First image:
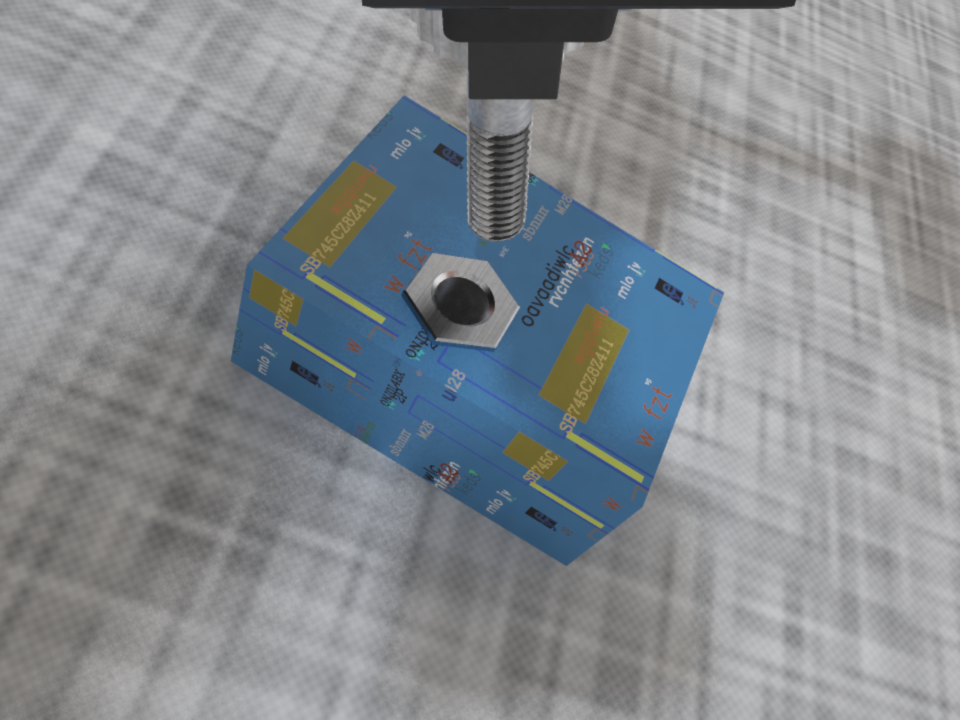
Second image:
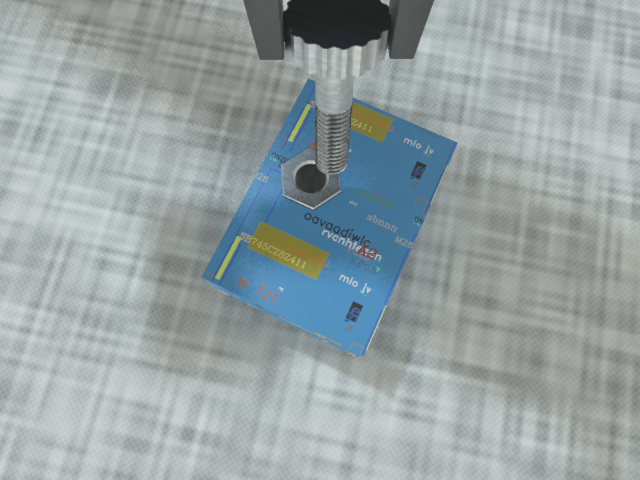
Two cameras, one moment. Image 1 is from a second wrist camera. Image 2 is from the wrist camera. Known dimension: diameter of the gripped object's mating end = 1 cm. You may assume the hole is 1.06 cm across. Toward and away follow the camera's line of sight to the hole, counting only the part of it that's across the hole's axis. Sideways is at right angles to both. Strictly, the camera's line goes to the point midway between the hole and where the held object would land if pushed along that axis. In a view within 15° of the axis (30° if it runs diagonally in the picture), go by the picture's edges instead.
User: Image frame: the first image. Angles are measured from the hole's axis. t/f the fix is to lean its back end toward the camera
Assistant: false
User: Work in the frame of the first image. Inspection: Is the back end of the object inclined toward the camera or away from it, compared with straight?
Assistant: The back end is inclined 7° toward the camera.
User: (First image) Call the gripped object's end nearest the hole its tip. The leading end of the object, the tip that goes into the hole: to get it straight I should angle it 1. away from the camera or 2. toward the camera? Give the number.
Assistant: 2
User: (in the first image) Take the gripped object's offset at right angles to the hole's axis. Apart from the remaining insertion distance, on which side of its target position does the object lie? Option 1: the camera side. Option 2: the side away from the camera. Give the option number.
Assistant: 2
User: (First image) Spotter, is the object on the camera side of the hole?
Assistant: No
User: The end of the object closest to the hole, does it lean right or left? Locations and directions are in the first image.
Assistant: It leans right.
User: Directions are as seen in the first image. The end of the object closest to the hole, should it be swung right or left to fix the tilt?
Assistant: It should be swung left.
